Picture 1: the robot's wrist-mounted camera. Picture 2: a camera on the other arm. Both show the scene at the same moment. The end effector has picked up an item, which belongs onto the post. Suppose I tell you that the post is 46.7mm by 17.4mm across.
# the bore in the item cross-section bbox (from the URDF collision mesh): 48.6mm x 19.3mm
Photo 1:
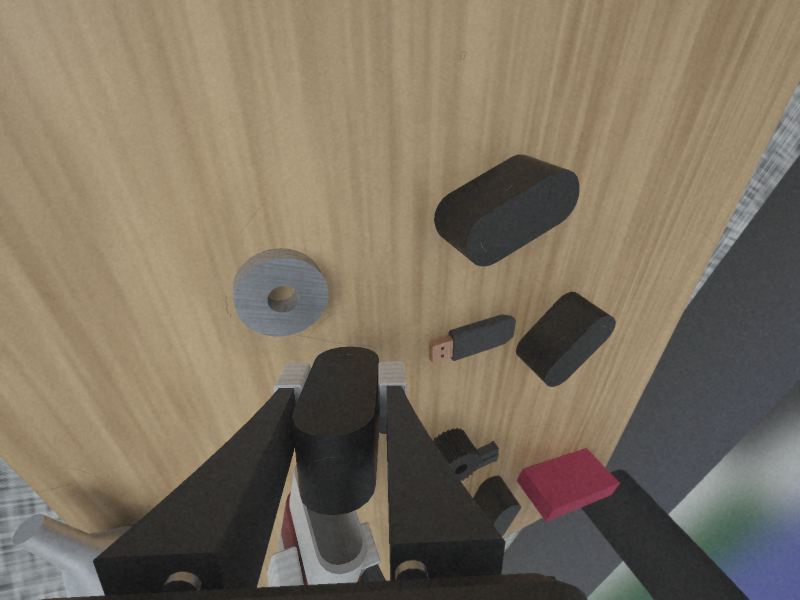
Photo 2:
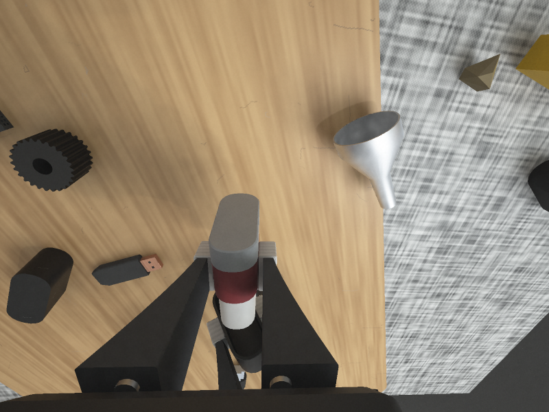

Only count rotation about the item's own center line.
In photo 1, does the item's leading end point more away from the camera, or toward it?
Away
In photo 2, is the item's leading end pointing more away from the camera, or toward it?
Toward
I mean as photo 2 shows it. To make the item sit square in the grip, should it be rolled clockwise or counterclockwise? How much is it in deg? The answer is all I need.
2.1° clockwise
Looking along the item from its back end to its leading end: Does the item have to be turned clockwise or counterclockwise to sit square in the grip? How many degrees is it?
2.1° counterclockwise
